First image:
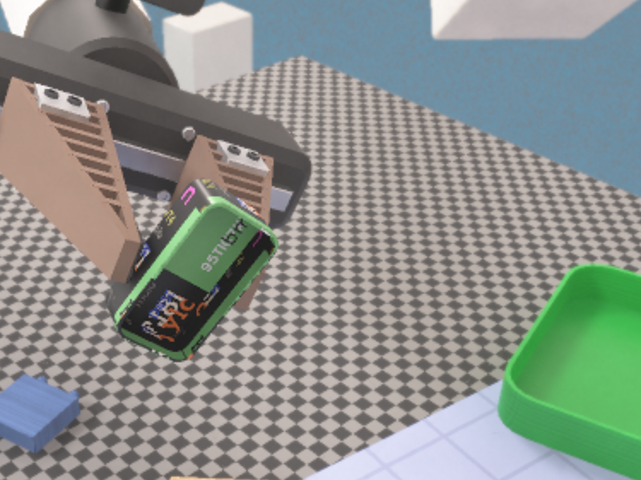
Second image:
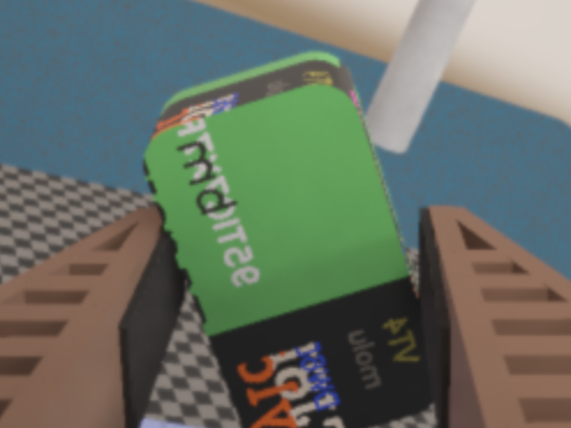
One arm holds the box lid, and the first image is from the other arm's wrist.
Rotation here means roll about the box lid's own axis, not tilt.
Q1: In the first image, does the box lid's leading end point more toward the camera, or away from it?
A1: Toward
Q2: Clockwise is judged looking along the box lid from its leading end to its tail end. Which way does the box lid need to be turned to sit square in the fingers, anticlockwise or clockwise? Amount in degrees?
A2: 16.4° anticlockwise
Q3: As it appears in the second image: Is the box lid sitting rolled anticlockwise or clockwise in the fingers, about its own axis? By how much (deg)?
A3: 16.4° anticlockwise
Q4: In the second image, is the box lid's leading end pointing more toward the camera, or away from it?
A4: Away
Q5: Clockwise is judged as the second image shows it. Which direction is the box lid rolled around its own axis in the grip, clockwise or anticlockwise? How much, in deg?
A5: 16.4° anticlockwise
